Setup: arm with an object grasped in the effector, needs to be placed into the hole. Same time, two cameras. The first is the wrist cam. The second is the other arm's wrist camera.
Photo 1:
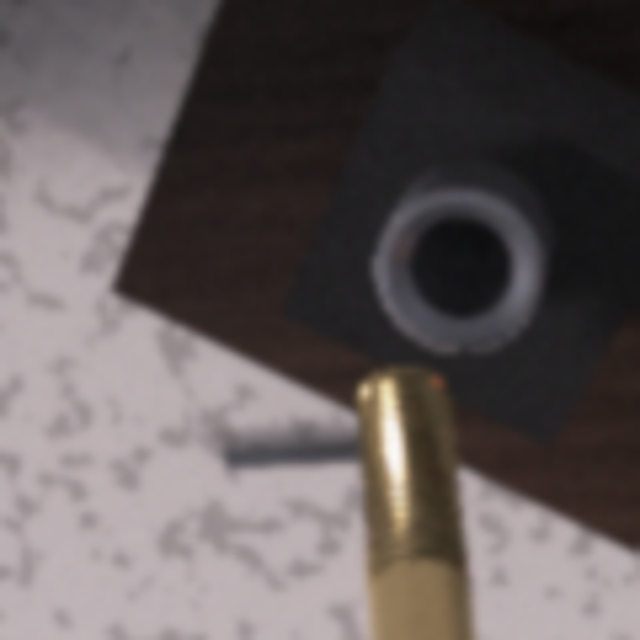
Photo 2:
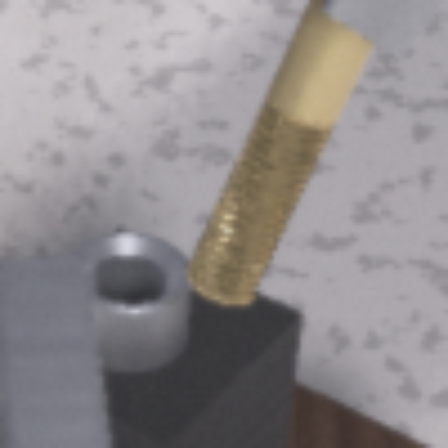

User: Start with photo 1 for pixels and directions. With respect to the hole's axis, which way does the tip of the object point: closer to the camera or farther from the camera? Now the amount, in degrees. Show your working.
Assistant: Tip at x=404, y=401
30 mm back along its center line: x=420, y=608
If it were straight, that would be at x=354, y=532
The difference has a component of 57.3 px farther from the camera
At about 9.6 px/mm, that's 57.3 / 9.6 = 6.0 mm
Its tail end leans asin(6.0 / 30) = 12° that way, so its tip points closer to the camera
=> Closer, 12°

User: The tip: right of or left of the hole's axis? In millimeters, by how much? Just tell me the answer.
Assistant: Left, 0.6 mm

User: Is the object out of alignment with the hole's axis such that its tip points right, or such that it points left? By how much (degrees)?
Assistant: Left, 16°

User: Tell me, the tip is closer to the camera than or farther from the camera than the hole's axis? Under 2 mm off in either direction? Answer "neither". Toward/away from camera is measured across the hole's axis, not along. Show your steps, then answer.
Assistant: Photo 1: tip at x=404, y=401, hole at x=459, y=274
Photo 2: tip at x=218, y=284, hole at x=129, y=269
Let g be the gap along the axis, d the offset away from photo 1's camera, and s the offset to the right in photo 1
s ≈ -0.6 mm
In photo 1 it looks 14.2 mm out along the axis: 0.33 g + 0.94 d + 0.01 s = 14.2
In photo 2 it looks -1.2 mm out along the axis: 0.77 g - 0.28 d + 0.57 s = -1.2
Solving: g = 3.9 mm, d = 13.7 mm
=> Farther
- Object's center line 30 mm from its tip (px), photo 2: x=306, y=97
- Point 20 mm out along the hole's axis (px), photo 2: x=137, y=153
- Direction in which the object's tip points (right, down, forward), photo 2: [-0.31, 0.83, 0.47]
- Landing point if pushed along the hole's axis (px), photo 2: x=216, y=306
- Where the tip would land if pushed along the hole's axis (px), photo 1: x=409, y=387

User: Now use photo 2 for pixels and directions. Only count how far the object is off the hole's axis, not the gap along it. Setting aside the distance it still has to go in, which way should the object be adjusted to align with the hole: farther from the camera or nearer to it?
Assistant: Farther

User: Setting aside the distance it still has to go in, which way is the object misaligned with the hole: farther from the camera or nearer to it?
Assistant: Nearer

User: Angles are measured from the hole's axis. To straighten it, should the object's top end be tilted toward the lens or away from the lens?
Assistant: Toward the lens, 10 degrees.
